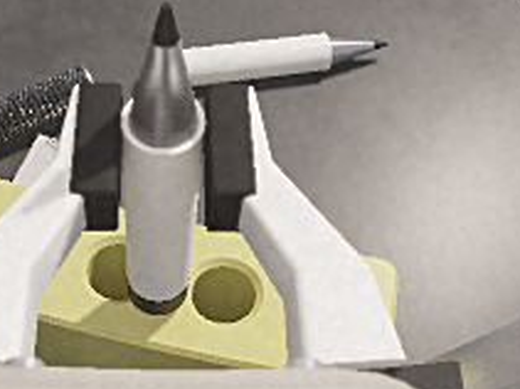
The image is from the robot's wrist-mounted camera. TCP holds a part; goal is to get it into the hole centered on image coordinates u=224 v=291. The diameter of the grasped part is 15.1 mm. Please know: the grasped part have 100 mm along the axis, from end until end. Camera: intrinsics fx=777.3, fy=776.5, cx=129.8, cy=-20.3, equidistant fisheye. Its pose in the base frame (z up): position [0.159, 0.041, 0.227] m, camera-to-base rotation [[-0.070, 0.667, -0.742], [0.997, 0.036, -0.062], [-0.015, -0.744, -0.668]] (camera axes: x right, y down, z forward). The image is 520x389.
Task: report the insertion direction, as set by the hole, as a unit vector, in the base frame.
[0.00, 0.00, -1.00]
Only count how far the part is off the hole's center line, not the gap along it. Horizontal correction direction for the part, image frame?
right
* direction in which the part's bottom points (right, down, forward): [0.01, 0.74, 0.67]
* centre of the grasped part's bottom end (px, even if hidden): (157, 290)
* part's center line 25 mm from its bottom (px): (159, 244)
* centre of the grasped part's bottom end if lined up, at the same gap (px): (224, 288)
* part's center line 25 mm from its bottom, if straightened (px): (159, 244)
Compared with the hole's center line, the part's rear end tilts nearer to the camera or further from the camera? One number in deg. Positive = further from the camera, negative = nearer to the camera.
0.0
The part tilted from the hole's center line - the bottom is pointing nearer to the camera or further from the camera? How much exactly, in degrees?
0.0°
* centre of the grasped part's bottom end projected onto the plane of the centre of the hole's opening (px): (157, 293)
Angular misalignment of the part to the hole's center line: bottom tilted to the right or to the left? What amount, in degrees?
0.0°
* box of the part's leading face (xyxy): [132, 268, 183, 313]
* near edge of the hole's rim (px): (221, 321)
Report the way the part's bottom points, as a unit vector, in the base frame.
[0.00, 0.00, -1.00]
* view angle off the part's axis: 25.2°
